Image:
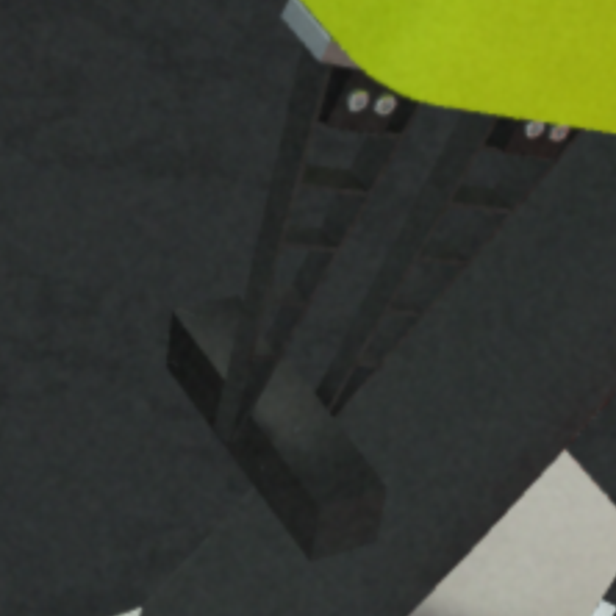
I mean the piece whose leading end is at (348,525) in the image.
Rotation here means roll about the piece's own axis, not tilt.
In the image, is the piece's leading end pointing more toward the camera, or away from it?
toward
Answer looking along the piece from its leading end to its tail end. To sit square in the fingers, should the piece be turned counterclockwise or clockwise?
clockwise
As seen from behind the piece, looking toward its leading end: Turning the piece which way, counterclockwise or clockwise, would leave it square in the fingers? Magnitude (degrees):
counterclockwise, 21°
